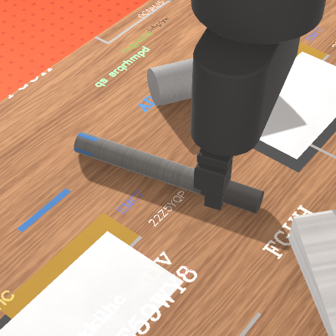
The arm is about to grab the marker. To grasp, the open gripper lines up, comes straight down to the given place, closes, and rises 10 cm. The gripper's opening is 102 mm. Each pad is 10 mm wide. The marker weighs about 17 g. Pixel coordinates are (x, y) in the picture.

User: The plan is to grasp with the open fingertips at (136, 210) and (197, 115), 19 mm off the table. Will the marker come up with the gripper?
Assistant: No.
